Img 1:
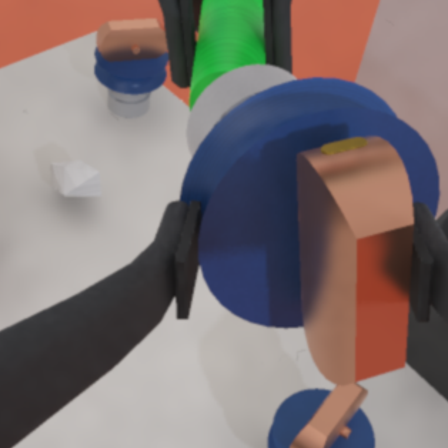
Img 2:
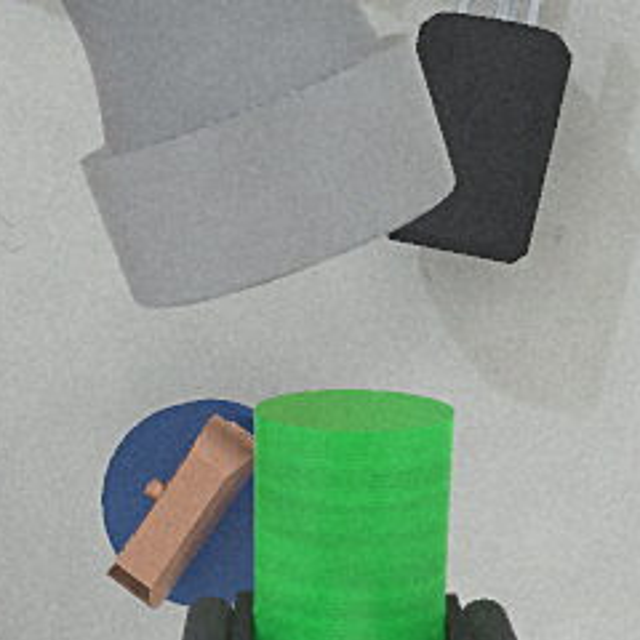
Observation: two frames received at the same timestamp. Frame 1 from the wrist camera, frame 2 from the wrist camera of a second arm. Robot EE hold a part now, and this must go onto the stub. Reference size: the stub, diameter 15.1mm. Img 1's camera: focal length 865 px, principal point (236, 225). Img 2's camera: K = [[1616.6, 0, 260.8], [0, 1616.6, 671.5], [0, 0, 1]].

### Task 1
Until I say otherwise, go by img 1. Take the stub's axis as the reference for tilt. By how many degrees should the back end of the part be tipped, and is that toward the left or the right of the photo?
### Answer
20°, toward the left.
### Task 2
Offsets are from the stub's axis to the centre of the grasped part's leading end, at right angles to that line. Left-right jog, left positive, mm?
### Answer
4 mm
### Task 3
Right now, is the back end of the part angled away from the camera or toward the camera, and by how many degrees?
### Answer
Toward the camera, 6 degrees
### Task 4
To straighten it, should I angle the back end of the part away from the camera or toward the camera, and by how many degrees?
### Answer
Away from the camera, 6 degrees
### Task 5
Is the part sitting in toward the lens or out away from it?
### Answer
in
